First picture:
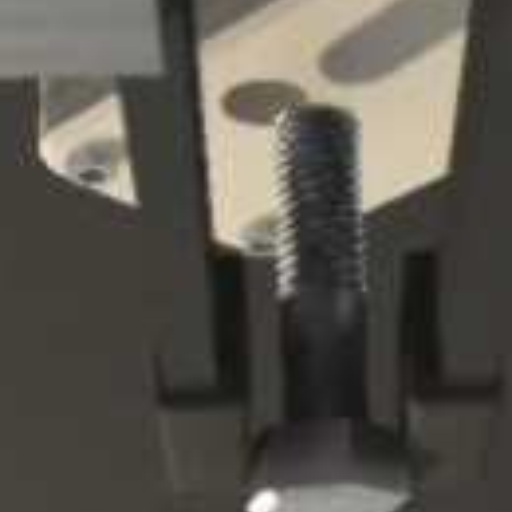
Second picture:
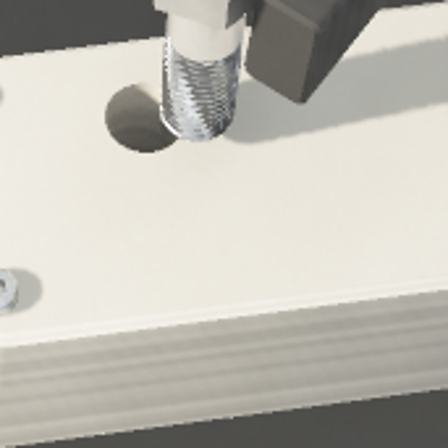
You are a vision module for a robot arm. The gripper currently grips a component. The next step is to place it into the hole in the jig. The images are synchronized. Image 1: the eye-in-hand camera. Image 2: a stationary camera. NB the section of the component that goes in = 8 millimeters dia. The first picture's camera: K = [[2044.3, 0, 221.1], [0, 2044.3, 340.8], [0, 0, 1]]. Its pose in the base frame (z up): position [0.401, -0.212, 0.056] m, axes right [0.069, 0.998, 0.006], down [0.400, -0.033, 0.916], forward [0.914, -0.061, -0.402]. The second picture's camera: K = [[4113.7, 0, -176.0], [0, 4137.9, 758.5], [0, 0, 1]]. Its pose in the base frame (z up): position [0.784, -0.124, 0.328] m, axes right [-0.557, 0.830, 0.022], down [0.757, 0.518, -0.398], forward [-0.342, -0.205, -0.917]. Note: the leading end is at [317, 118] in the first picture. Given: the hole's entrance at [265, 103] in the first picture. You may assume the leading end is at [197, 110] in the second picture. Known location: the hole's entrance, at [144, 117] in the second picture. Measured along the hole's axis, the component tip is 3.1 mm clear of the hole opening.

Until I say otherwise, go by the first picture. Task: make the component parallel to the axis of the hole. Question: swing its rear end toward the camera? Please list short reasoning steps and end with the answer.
If it were straight, the component would be seen about 60° from end-on
It's seen about 67° from end-on
Its rear end leans 67 - 60 = 7° away from the camera, so its leading end points toward the camera
Answer: Yes
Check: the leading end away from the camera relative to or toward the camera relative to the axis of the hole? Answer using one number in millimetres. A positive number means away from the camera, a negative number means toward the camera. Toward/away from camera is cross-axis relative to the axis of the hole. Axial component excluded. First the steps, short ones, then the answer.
The first picture: leading end at [317, 118], hole at [265, 103]
The second picture: leading end at [197, 110], hole at [144, 117]
Let g be the gap along the axis, d the offset away from the first picture's camera, and s the offset to the right in the first picture
s ≈ 4.8 mm
In the first picture it looks 1.5 mm out along the axis: 0.86 g + 0.5 d - 0.01 s = 1.5
In the second picture it looks 1.7 mm out along the axis: 0.54 g - 0.76 d - 0.36 s = 1.7
Solving: g = 3.1 mm, d = -2.3 mm
Answer: -2.3
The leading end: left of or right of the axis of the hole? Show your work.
Leading end at [317, 118], hole at [265, 103]
Gap along the axis ≈ 3.1 mm
Pushed straight in, it lands at [316, 89]
Its miss has a component of 51.3 px right
Scale that way ≈ 10.78 px/mm
Offset = 51.3 / 10.78 = 4.8 mm
Answer: Right
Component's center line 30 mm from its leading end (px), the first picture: [325, 435]
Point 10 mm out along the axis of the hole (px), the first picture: [267, 198]
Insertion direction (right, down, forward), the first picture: [-0.01, -0.92, 0.40]
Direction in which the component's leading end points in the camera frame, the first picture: [-0.01, -0.95, 0.30]
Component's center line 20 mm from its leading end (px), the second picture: [206, 16]
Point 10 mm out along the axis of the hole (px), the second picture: [153, 65]
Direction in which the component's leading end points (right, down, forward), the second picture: [0.04, 0.31, 0.95]
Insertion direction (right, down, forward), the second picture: [-0.02, 0.40, 0.92]
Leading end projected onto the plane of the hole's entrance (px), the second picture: [194, 126]
